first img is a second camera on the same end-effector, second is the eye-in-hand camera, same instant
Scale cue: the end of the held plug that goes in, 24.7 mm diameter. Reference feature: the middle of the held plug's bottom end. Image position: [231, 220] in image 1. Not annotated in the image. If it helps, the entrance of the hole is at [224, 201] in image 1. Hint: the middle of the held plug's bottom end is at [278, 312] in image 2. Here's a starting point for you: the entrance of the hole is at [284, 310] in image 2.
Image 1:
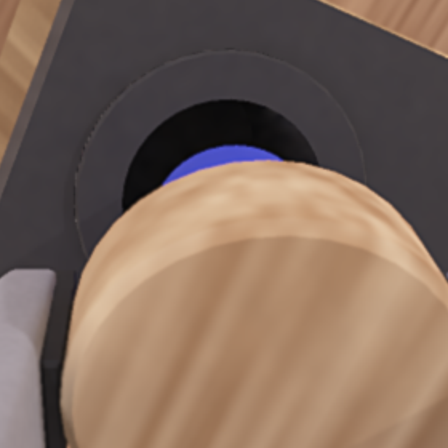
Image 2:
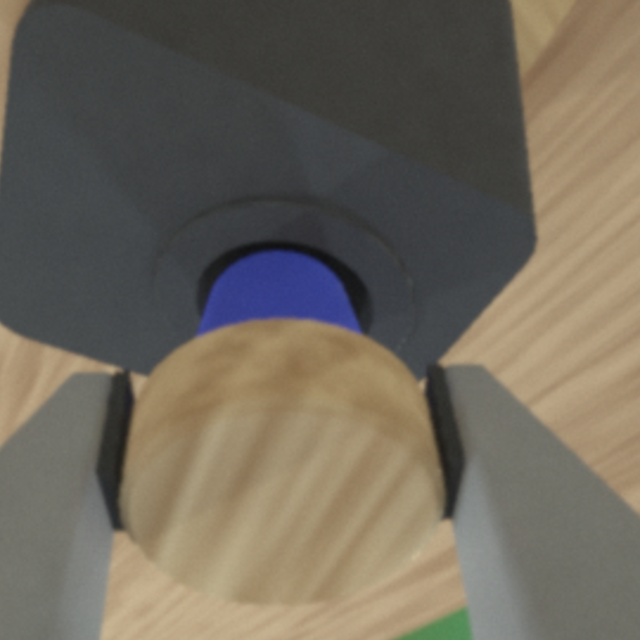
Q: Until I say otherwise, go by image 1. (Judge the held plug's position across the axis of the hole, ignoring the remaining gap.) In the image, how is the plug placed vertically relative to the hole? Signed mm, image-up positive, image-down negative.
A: -2 mm
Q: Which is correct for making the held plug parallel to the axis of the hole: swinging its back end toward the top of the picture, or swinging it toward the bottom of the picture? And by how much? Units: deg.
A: 10 degrees up
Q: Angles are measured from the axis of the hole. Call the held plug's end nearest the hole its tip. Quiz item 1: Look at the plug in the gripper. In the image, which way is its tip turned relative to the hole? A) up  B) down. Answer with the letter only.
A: A
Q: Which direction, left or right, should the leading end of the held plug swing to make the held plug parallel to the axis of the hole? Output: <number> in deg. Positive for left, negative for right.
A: 7
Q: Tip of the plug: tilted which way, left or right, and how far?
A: 7° to the right
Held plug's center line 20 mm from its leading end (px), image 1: [249, 305]
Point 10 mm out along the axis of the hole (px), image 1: [242, 223]
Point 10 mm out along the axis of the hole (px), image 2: [277, 364]
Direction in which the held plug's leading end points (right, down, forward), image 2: [-0.06, -0.74, 0.67]
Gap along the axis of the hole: 2 mm
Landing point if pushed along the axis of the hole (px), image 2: [280, 301]
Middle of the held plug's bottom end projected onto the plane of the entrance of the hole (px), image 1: [228, 216]
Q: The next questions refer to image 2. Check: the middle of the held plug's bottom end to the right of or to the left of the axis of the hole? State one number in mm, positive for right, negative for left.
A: -1
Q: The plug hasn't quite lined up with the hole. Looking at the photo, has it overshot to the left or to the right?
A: It has overshot to the left.
